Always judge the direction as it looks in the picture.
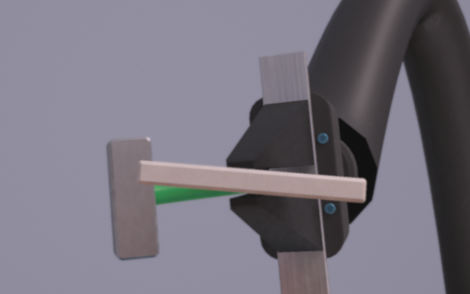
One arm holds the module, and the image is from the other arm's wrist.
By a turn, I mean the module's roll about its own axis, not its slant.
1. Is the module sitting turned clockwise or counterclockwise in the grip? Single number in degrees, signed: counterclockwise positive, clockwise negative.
-9
